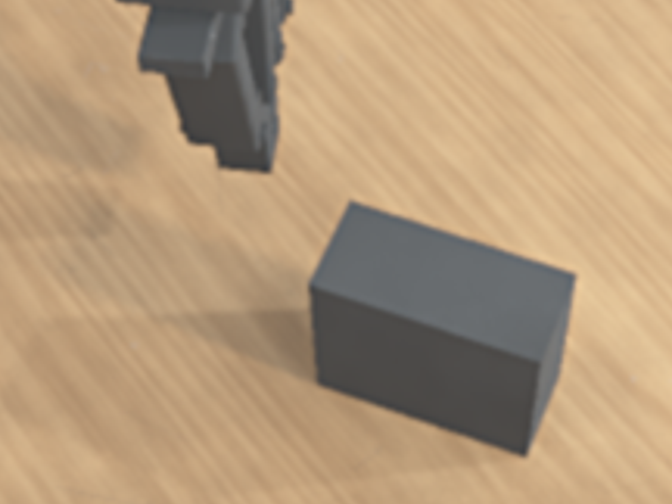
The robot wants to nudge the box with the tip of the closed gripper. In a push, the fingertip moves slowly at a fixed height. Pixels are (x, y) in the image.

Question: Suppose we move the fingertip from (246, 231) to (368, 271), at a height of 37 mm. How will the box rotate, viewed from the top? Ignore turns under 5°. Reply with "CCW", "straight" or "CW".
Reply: straight
